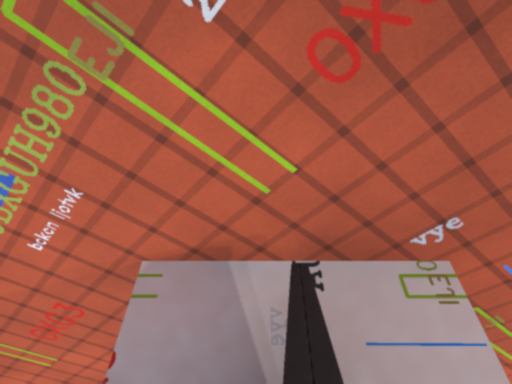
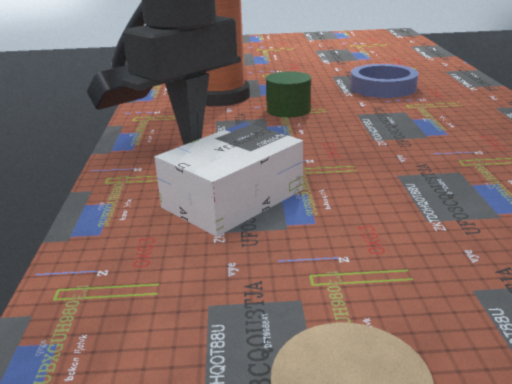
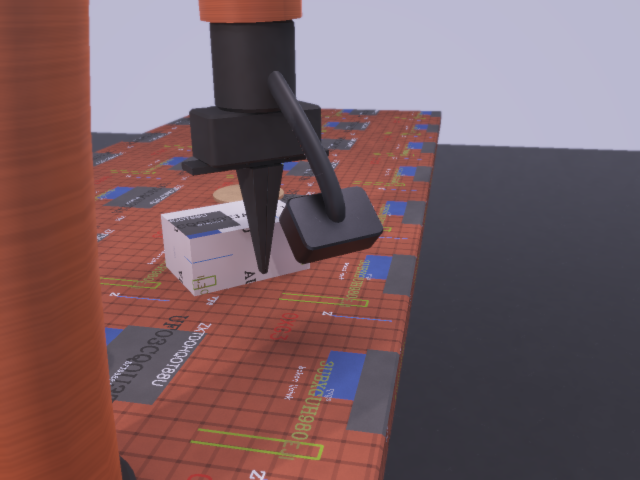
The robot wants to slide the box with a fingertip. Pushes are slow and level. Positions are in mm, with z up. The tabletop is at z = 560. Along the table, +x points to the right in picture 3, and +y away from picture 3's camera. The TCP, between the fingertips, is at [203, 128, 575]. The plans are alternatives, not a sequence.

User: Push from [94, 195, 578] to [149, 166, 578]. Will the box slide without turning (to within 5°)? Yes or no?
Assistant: No

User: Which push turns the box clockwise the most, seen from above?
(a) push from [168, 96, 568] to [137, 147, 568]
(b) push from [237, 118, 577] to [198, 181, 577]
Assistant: (a)

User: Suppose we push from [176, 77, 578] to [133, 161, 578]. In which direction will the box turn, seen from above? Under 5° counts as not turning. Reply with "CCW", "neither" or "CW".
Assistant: CW

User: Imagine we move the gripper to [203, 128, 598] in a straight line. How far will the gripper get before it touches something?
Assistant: All the way

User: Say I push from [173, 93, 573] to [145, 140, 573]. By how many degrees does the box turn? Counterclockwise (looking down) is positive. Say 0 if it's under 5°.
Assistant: -21

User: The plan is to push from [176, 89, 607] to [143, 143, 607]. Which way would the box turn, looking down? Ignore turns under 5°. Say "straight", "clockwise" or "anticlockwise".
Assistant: clockwise

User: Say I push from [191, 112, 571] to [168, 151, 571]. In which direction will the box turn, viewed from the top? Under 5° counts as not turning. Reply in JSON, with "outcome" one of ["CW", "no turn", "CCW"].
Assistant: {"outcome": "CW"}

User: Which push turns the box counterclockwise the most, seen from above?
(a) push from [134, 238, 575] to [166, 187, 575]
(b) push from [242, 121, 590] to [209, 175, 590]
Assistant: (b)
